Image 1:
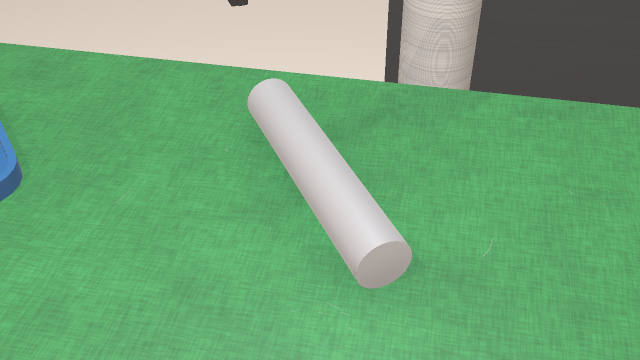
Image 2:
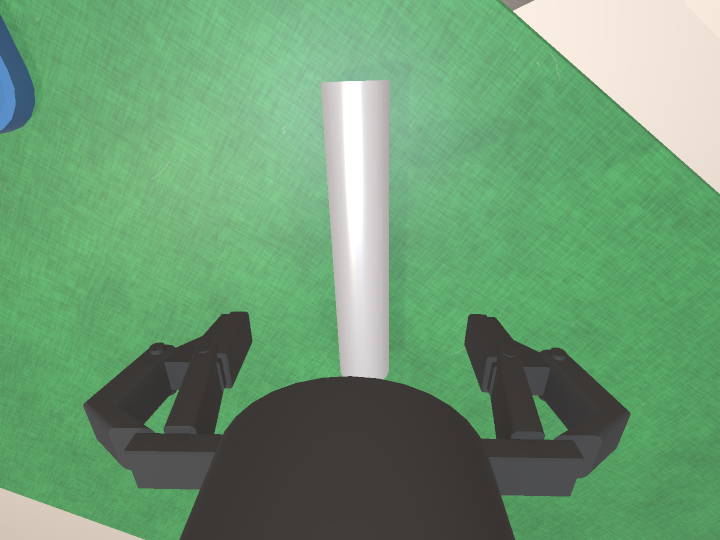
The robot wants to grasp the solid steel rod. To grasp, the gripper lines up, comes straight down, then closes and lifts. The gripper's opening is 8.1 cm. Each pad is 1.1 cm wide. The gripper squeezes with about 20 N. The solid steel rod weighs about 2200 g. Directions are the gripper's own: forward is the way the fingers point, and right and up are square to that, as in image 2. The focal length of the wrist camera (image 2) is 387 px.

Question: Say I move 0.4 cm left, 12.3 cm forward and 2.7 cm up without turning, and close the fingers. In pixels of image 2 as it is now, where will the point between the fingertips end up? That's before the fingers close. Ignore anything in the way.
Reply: (355, 181)

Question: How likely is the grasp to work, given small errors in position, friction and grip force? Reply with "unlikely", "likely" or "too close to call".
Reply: unlikely
